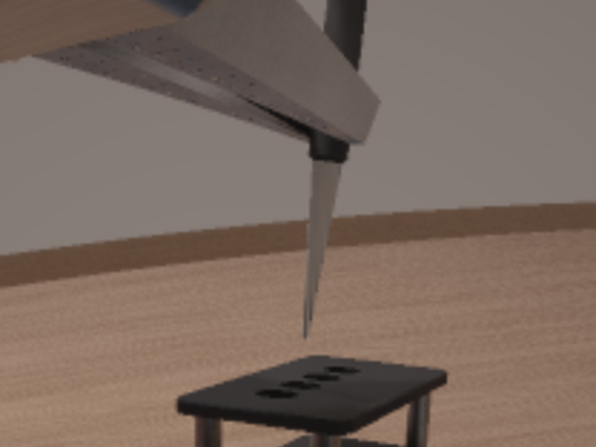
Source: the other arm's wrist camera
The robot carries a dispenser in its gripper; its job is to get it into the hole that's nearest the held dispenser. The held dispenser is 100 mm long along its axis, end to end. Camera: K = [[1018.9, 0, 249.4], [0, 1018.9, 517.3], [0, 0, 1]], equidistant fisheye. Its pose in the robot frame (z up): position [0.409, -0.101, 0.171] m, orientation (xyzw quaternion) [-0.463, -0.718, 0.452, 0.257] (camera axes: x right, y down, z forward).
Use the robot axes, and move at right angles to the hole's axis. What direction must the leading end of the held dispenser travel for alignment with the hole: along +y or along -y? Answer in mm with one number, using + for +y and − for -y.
0
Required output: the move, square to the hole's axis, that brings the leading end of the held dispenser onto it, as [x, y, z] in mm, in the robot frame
[0.1, -0.4, 0.0]
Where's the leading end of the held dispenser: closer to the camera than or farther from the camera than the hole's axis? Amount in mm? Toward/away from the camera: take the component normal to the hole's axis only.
Unclear from this view: probably between 5 mm closer and 9 mm farther. I'd look again from closer, or from another side.
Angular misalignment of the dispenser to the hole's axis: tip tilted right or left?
Left
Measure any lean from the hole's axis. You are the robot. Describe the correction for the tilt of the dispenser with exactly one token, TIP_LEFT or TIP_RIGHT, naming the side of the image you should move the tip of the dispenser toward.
TIP_RIGHT
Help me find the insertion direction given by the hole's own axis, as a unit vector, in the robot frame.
[0.19, 0.00, -0.98]
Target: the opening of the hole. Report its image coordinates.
[300, 385]
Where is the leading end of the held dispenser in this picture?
[305, 338]
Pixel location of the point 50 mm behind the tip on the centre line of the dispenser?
[337, 80]
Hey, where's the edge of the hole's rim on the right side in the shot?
[321, 386]
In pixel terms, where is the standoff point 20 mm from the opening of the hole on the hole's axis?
[305, 282]
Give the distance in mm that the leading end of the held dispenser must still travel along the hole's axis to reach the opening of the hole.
9 mm
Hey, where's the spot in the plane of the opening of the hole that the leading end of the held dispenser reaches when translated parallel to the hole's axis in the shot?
[302, 385]
